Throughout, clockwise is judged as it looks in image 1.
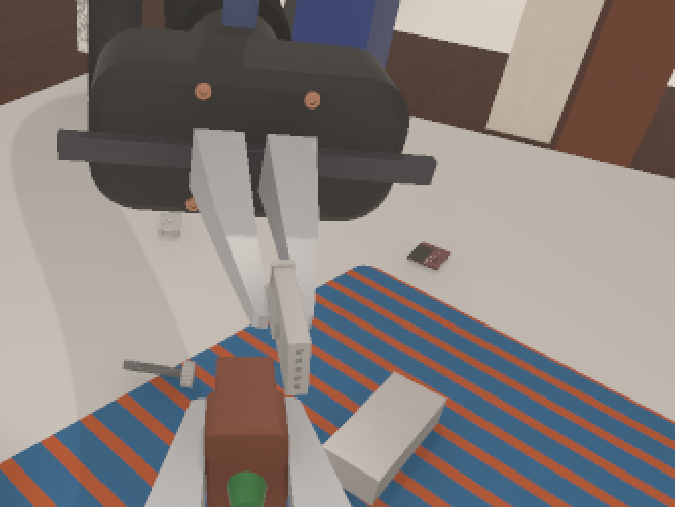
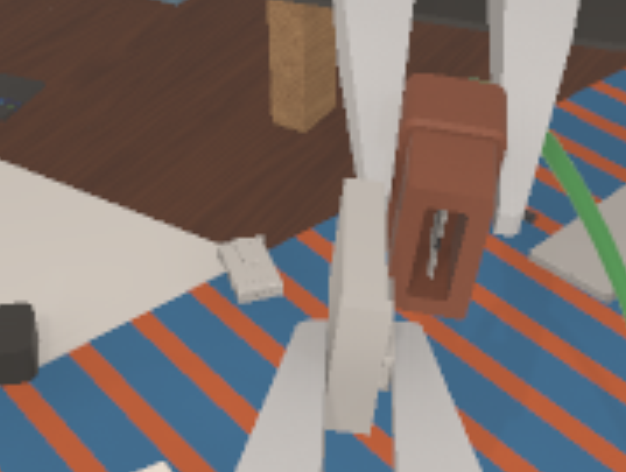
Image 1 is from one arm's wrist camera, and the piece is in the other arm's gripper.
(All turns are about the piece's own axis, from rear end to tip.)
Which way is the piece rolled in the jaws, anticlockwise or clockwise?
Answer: Anticlockwise
